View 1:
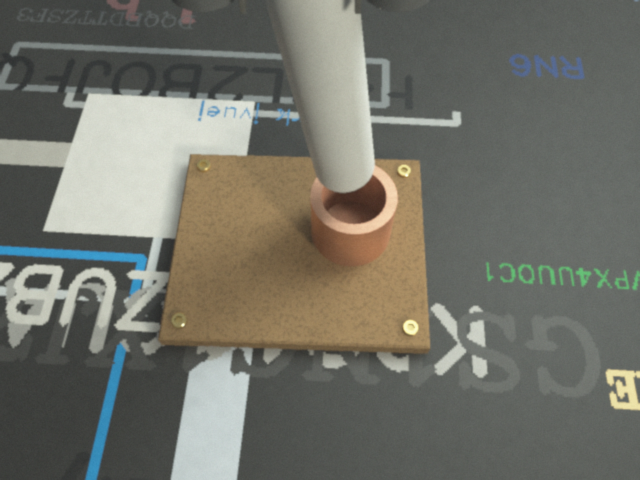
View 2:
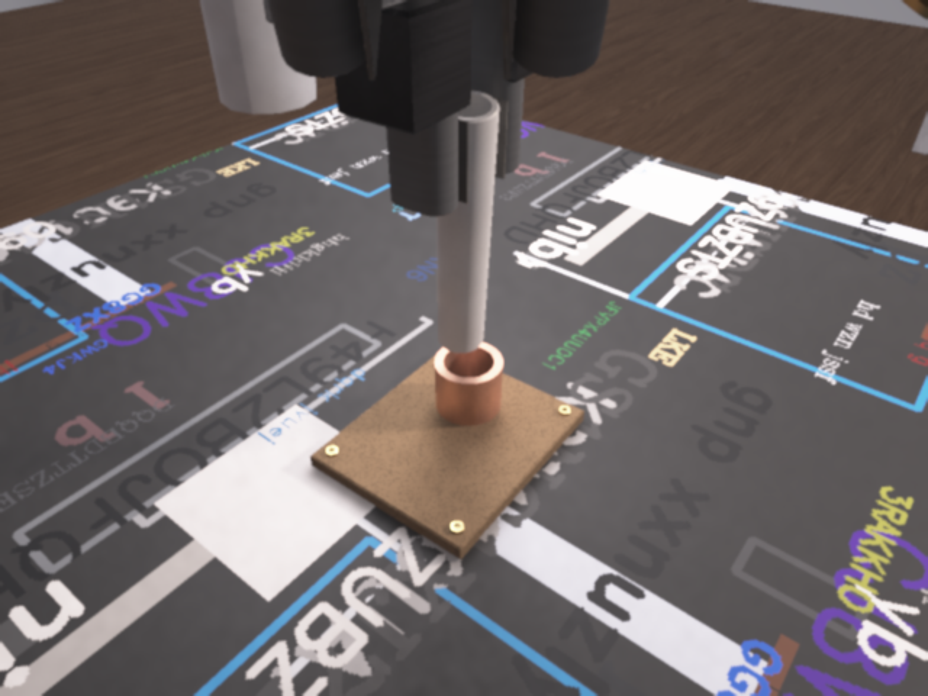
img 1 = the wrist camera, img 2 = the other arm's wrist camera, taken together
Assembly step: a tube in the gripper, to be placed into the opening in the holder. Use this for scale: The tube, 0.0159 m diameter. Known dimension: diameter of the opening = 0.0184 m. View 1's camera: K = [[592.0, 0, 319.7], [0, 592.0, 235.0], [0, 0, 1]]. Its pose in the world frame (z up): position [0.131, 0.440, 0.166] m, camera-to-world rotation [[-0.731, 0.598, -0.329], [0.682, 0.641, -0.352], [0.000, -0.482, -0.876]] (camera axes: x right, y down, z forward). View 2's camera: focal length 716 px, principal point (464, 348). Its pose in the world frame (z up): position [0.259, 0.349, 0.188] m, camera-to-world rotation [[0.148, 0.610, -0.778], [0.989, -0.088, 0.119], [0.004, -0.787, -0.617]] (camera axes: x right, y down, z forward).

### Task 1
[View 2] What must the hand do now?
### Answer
Tilt the tube's back end 10° away from the camera, pivoting on its tip. Move the tube 3 mm right and 2 mm away from the camera. Then guide it straight in.
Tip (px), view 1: (344, 165)
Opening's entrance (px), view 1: (353, 195)
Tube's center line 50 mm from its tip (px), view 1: (319, 36)
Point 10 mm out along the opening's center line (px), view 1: (355, 175)
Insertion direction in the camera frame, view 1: [0.00, 0.48, 0.88]
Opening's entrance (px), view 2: (468, 361)
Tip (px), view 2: (460, 336)
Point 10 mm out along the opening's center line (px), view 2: (469, 339)
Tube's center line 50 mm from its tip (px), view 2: (464, 219)
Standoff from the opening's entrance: 13 mm
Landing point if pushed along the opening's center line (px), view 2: (460, 364)
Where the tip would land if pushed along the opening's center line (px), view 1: (342, 191)
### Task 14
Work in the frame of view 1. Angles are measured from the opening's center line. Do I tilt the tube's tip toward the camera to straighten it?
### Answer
Yes.
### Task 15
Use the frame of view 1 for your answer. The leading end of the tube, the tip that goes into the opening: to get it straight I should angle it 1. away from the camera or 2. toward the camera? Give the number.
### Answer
2
